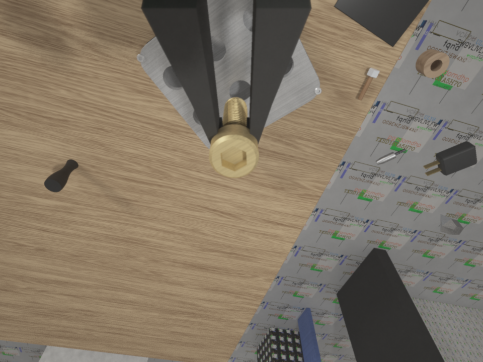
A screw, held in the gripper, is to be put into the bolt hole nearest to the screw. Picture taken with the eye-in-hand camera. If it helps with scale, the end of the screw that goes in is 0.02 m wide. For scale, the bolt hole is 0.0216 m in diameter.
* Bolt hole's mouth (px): (240, 92)
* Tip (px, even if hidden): (235, 108)
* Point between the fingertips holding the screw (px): (234, 141)
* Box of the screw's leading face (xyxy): [225, 97, 246, 118]
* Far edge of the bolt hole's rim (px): (240, 103)
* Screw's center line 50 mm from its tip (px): (234, 133)
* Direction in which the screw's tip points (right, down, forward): [0.00, -0.58, 0.82]
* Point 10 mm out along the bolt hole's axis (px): (240, 95)

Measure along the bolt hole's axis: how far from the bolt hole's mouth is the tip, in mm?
Can't tell exactly at this size: probably 11 to 40 mm. A closer look would settle it.
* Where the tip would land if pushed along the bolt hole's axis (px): (236, 96)
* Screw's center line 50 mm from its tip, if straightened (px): (234, 134)

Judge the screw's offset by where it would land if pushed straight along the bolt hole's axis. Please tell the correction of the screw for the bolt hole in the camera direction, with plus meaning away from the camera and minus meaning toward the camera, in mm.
-4.2 mm

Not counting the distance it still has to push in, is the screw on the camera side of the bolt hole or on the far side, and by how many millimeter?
On the far side, 4.2 mm.

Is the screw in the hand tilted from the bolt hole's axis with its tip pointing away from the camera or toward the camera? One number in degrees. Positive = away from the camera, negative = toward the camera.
0
